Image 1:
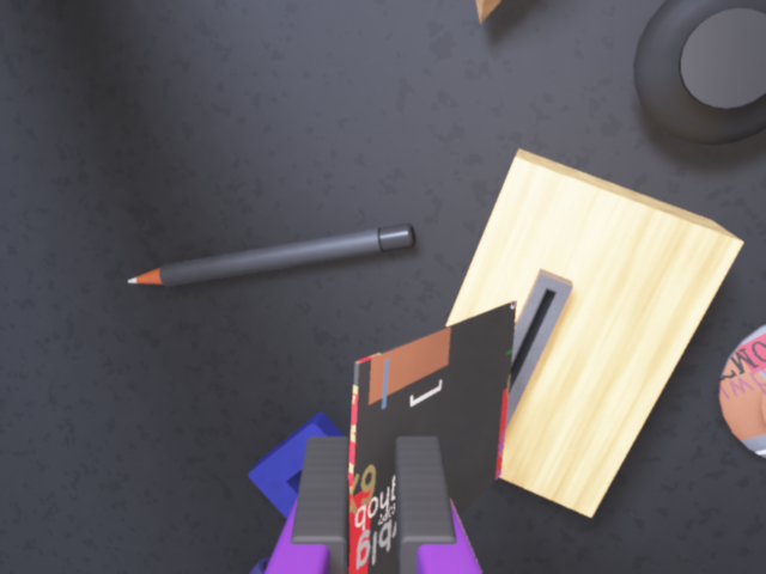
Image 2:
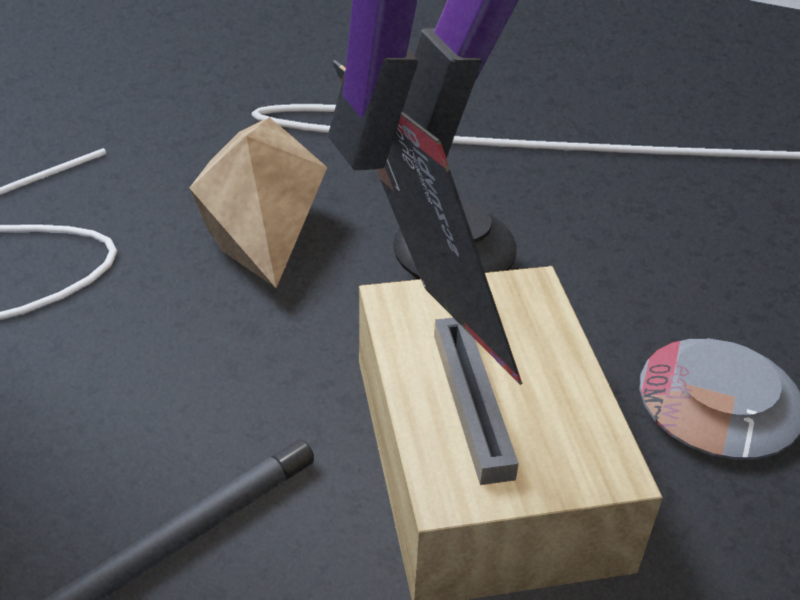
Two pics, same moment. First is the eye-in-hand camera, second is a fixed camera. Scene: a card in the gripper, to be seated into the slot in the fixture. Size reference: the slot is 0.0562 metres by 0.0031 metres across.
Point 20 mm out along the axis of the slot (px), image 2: (479, 339)
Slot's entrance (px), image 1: (516, 367)
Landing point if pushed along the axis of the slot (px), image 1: (510, 361)
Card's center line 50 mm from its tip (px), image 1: (433, 441)
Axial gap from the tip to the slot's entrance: 22.0 mm
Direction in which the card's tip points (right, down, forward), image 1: [0.52, -0.11, 0.85]
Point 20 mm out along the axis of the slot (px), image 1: (514, 392)
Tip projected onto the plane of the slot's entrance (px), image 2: (465, 384)
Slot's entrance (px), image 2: (473, 386)
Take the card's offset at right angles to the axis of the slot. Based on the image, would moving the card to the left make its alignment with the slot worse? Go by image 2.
Yes
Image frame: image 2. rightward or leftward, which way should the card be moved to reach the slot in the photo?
rightward
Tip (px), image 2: (470, 333)
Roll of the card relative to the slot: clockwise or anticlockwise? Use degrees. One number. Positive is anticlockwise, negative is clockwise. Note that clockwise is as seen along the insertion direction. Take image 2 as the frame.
19
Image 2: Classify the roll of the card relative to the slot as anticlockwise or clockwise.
Anticlockwise
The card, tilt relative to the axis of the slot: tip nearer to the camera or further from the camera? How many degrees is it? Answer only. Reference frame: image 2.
Further, 6°
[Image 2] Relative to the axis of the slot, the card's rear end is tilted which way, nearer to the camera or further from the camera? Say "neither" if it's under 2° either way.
Nearer
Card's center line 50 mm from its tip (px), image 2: (423, 209)
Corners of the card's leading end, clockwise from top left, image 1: (514, 304), (517, 304), (501, 470), (499, 469)
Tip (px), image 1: (507, 389)
